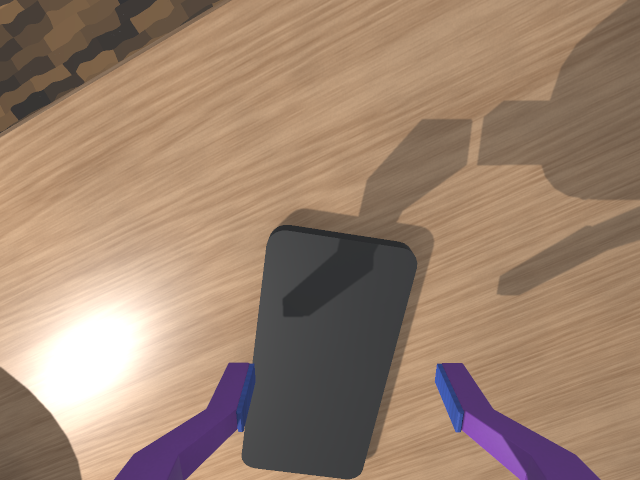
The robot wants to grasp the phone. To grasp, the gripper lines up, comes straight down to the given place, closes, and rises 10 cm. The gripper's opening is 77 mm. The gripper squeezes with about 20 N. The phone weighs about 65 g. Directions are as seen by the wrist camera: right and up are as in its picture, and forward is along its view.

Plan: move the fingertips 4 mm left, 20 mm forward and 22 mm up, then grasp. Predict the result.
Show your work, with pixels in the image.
Open fingertips: (254, 312) and (414, 312)
Their height above the table: 5 mm
Way in: clear.
The fingers overlap it by 3 mm from their tips.
Width at the pads: 69 mm
Once gripped, the pads press on it about 10° from head-on.
Weight: about 65 g
Center of mass: (320, 365), 32 mm horizontally from the middle of where it's gripped
The pads can hold that.
Answer: It's held firmly, and lifts cleanly.
